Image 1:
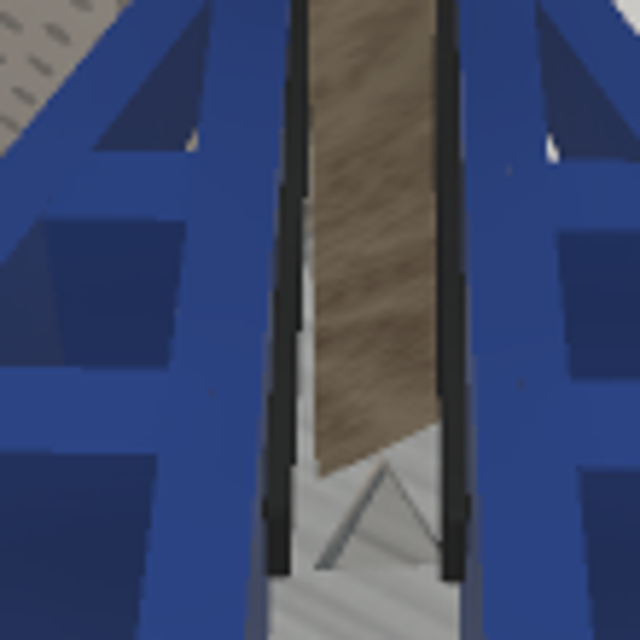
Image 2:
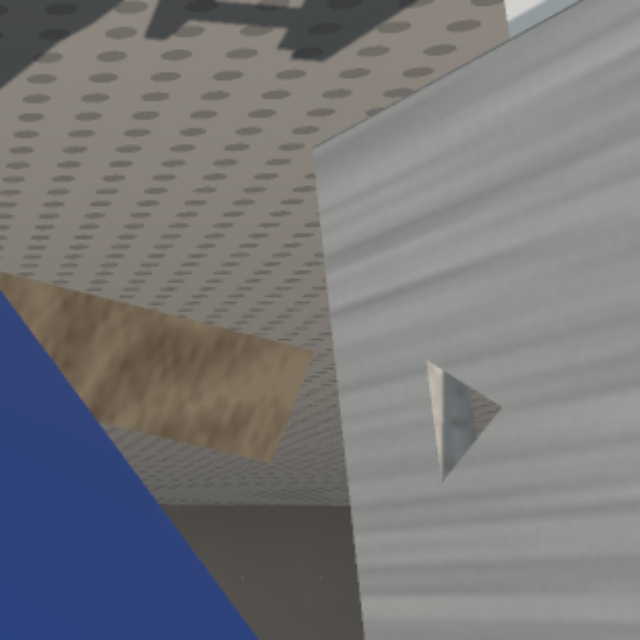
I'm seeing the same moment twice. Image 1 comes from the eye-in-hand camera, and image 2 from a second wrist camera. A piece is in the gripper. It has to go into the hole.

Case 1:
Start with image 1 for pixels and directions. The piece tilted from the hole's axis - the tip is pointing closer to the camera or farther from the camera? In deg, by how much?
4 deg closer
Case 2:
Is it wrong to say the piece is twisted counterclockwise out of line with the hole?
No
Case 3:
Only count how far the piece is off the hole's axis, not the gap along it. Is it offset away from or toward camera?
Away
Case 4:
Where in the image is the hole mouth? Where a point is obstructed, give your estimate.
[381, 527]
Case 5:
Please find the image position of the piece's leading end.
[360, 417]
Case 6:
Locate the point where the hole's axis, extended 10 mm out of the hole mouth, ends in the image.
[357, 455]
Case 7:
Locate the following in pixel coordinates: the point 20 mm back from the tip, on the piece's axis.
[362, 191]
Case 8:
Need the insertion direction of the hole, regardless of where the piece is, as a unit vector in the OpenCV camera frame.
[0.17, 0.65, 0.74]
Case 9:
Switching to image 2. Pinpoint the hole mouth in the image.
[455, 416]
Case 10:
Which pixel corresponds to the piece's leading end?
[276, 393]
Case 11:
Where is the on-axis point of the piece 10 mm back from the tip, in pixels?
[138, 359]
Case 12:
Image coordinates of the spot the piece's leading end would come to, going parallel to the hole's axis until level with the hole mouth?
[454, 400]
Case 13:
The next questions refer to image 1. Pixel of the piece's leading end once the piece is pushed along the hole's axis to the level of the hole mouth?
[390, 512]
